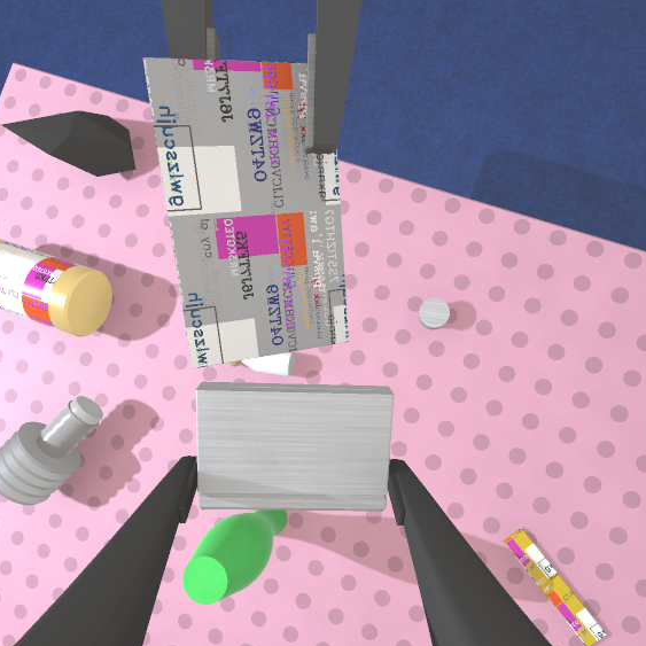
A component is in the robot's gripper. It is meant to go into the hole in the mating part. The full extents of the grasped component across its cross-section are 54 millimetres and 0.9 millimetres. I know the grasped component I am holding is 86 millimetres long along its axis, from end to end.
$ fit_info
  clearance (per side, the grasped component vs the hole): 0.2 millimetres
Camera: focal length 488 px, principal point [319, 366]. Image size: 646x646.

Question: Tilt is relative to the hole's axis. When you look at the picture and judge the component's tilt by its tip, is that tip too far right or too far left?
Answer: The tip is too far right.
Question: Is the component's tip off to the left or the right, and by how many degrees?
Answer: The right, 7°
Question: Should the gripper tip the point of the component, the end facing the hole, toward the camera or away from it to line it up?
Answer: Toward the camera
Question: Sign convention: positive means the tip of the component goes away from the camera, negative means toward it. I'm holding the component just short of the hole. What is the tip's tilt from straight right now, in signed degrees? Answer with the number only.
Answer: 4
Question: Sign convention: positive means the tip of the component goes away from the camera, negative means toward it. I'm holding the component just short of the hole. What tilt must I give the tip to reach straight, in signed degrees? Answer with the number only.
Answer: -4
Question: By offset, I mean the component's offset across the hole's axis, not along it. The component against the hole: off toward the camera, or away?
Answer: away
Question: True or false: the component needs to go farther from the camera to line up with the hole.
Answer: False
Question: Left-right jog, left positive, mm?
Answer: -7 mm
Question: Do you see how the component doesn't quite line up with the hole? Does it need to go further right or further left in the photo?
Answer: It needs to go further right.
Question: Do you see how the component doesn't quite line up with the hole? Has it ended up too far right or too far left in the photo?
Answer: It's ended up too far left.
